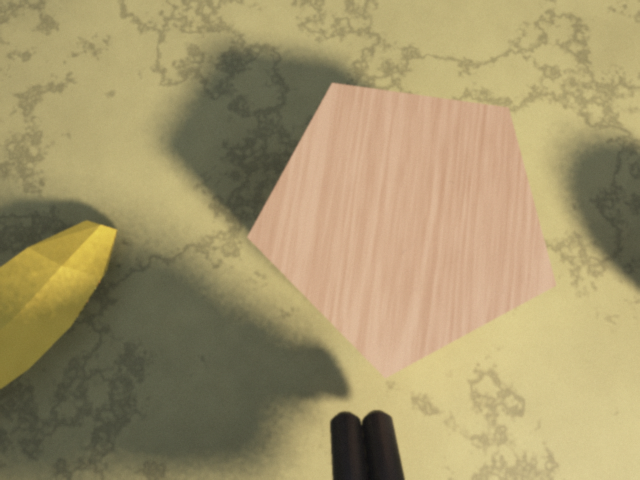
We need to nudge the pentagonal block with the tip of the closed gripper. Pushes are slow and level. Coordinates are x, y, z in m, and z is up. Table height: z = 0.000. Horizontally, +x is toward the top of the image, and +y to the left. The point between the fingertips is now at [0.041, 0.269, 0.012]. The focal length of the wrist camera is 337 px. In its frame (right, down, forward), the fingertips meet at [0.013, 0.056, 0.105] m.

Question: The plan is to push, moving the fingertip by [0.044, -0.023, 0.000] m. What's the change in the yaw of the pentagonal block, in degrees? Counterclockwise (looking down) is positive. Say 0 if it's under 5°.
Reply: 17

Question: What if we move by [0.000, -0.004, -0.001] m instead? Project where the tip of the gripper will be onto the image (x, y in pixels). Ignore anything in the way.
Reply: [371, 418]
